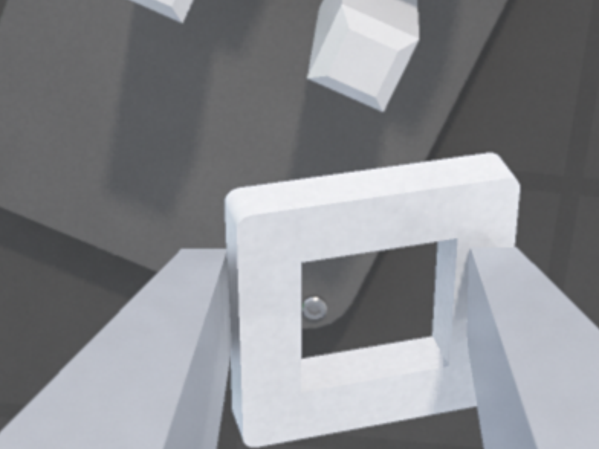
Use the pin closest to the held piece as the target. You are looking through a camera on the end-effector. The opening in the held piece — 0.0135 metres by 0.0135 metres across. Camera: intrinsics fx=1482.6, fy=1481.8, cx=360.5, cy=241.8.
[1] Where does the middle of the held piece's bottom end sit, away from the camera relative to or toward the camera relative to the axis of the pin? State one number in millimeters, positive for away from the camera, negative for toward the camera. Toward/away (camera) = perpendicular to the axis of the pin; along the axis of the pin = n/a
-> -0.3
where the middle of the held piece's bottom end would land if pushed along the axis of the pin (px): [372, 61]
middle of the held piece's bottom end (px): [362, 287]
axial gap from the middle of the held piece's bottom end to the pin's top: 66.0 mm
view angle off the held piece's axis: 39°
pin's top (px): [362, 63]
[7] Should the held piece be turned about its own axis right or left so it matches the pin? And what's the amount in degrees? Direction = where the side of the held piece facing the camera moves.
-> right, 25°
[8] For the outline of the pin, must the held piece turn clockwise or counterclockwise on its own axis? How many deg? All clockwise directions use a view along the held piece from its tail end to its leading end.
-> clockwise, 25°
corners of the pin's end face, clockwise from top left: [349, 28], [398, 50], [375, 97], [327, 75]
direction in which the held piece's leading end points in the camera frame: [-0.29, -0.53, 0.80]
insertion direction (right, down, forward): [0.02, -0.41, 0.91]
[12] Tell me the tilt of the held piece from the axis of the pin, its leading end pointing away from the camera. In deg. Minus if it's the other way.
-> -9
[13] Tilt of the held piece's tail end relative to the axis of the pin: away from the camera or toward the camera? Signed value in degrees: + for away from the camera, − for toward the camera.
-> 9
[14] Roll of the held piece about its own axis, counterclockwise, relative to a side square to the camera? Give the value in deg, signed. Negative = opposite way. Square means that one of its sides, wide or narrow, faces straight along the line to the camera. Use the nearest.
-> -24
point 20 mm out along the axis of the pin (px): [359, 115]
